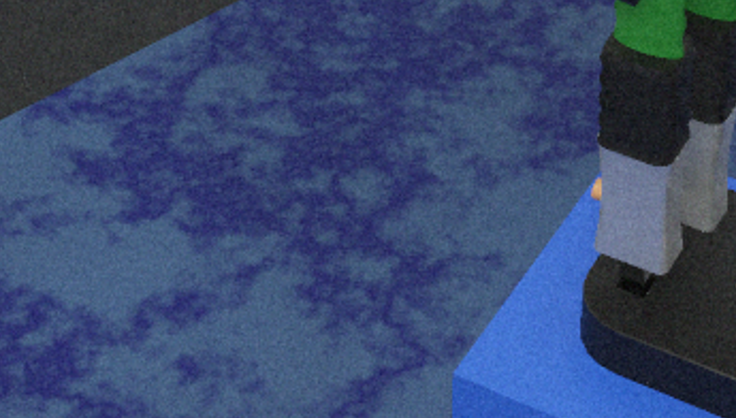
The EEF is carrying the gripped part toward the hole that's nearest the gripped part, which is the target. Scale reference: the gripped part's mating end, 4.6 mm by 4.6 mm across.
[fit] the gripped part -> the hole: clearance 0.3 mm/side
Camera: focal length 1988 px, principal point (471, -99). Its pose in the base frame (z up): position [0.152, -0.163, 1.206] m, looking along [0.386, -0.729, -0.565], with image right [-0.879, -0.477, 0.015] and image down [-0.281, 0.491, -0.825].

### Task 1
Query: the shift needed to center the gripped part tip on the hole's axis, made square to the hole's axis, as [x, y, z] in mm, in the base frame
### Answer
[0.0, 0.0, 0.0]
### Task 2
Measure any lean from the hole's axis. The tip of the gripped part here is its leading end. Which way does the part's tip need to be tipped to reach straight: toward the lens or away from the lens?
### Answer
Toward the lens, by 2°.
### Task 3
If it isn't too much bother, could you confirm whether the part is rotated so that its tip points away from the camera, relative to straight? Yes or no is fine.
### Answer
Yes
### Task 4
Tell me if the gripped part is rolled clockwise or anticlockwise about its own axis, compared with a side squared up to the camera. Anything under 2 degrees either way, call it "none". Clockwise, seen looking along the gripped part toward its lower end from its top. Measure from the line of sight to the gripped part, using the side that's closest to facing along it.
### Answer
clockwise
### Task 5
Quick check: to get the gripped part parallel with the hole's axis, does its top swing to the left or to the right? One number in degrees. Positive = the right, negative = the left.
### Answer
1
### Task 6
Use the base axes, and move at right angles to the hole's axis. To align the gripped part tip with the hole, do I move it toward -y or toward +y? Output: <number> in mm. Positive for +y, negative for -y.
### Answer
0.0
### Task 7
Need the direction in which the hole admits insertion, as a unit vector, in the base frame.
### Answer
[0.00, 0.00, -1.00]
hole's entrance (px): (636, 281)
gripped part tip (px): (637, 271)
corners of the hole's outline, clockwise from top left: (628, 266), (656, 277), (643, 297), (615, 285)
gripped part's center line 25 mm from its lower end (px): (642, 164)
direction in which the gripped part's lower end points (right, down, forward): [0.01, 0.81, 0.59]
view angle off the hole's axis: 45 degrees
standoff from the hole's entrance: 2.4 mm
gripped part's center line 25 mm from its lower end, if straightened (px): (646, 161)
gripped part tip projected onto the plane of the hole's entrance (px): (636, 281)
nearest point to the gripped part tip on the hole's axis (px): (636, 271)
